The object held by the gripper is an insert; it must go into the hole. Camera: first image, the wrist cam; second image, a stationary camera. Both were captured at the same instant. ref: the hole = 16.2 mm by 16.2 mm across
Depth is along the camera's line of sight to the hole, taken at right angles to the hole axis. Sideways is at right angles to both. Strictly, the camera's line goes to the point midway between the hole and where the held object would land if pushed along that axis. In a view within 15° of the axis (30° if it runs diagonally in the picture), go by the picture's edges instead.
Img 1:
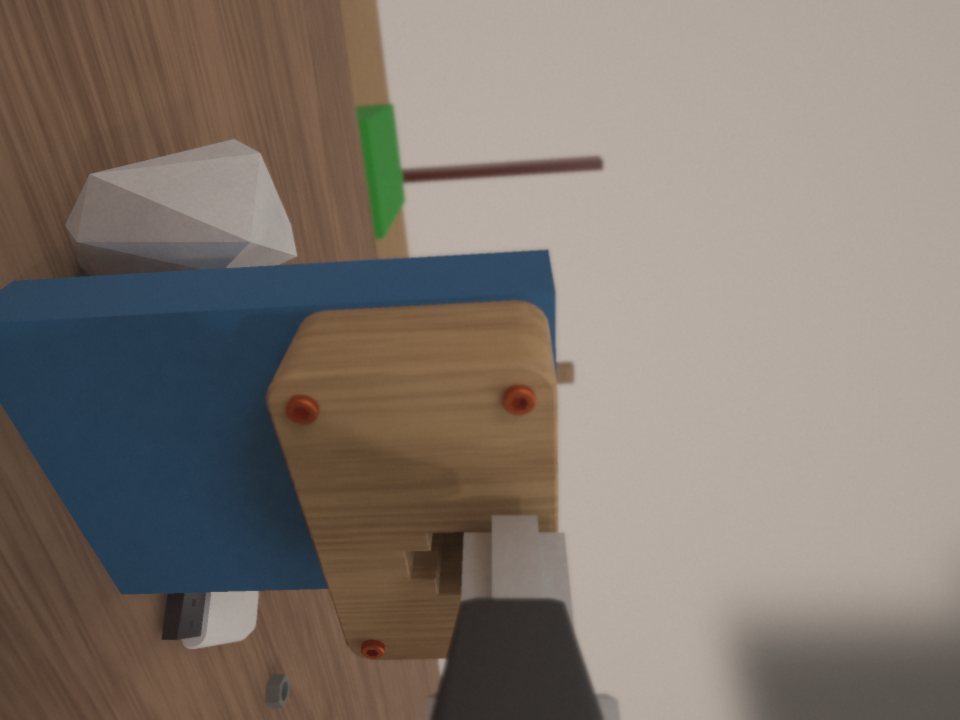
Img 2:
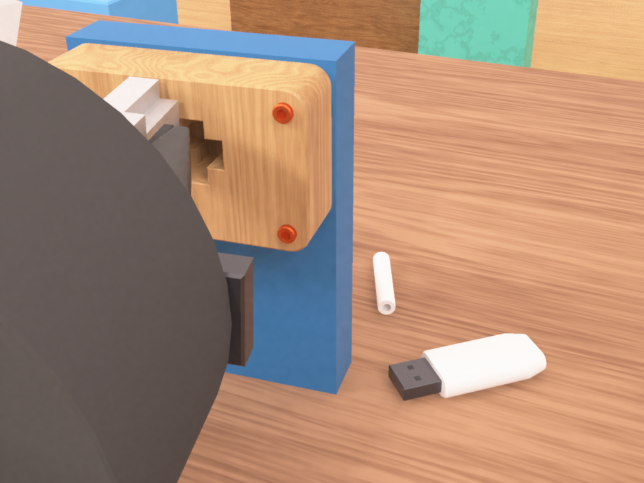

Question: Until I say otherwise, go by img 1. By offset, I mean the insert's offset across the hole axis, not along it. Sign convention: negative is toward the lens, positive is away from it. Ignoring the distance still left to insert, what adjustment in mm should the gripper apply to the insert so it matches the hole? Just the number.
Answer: 10

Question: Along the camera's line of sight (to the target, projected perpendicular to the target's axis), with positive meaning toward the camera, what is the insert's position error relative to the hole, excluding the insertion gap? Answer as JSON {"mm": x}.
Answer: {"mm": 10}

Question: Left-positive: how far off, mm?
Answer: -10 mm

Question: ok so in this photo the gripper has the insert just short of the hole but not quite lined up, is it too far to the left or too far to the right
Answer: too far to the right

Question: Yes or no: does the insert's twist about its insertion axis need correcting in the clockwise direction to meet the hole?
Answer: No

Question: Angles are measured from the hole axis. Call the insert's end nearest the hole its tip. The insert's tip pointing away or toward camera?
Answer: toward

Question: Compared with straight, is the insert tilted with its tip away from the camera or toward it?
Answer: It's tilted with its tip toward the camera.
